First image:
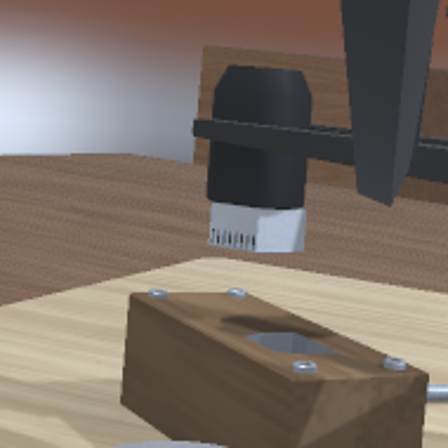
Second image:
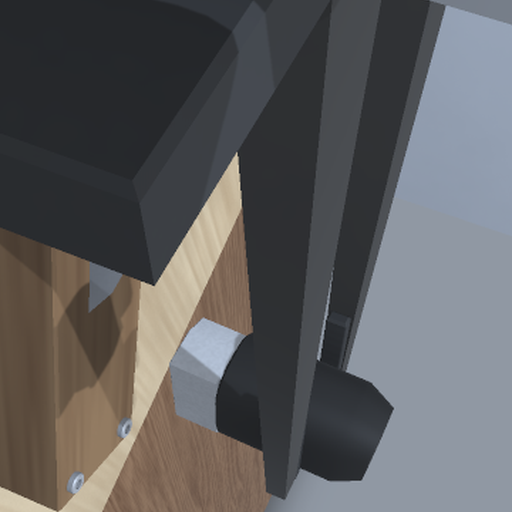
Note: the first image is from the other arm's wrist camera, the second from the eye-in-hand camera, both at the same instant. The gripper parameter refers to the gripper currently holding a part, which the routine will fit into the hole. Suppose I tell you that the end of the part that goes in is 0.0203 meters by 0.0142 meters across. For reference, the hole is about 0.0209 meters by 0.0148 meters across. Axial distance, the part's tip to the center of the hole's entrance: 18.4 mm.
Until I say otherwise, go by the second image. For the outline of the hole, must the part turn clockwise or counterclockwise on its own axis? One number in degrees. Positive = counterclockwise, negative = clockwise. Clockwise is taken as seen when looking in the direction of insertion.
-24

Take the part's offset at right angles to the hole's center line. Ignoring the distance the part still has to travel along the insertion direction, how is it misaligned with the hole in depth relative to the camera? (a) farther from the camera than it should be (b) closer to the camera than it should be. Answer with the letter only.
a

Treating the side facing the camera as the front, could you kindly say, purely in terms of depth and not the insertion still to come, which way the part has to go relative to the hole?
Toward the front
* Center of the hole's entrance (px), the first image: [287, 343]
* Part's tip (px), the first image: [251, 247]
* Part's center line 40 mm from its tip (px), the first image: [264, 78]
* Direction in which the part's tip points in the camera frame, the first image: [-0.08, 0.99, 0.08]
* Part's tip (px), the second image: [187, 363]
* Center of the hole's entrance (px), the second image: [109, 248]
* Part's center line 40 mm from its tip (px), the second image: [366, 440]
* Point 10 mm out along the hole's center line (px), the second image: [156, 265]
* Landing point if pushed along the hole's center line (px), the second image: [109, 332]
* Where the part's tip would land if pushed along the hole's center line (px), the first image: [244, 323]
